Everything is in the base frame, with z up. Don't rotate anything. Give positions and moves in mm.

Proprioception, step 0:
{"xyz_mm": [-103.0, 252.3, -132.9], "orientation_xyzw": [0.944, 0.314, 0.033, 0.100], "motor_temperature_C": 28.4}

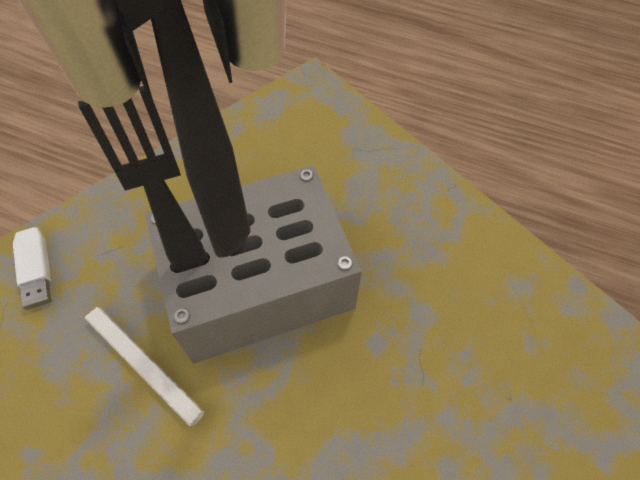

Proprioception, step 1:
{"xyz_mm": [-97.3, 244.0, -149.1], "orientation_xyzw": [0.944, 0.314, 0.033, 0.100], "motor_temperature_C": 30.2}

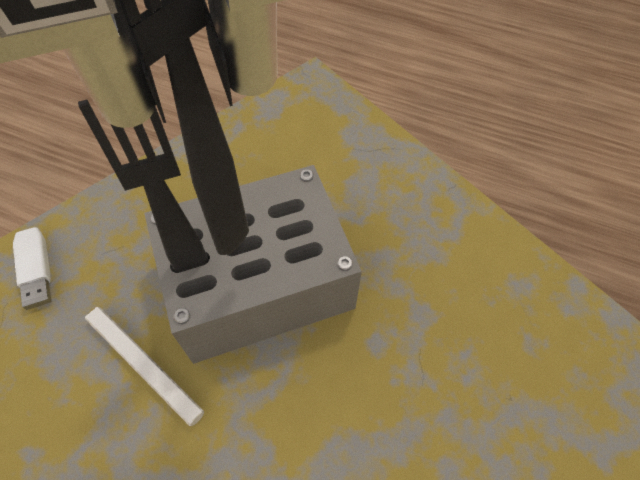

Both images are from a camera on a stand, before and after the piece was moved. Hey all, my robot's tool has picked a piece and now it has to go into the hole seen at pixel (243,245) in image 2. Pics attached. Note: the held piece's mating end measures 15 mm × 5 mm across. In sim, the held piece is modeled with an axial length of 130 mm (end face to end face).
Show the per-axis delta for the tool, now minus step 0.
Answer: [5.7, -8.3, -16.2]
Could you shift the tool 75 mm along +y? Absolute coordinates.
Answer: [-97.3, 319.0, -149.1]
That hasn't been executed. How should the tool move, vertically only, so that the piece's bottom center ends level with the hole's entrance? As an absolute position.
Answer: [-97.3, 244.0, -175.5]
